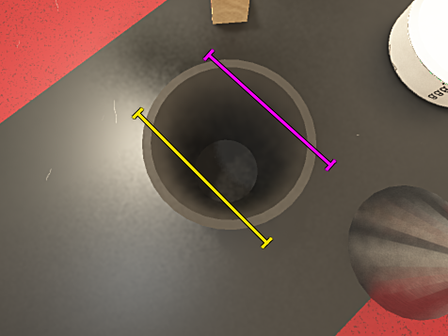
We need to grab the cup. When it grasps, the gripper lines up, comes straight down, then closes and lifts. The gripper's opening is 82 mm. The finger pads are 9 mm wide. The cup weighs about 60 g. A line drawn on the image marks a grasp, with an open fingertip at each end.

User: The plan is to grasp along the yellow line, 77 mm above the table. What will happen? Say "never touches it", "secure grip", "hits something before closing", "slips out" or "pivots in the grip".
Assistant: secure grip
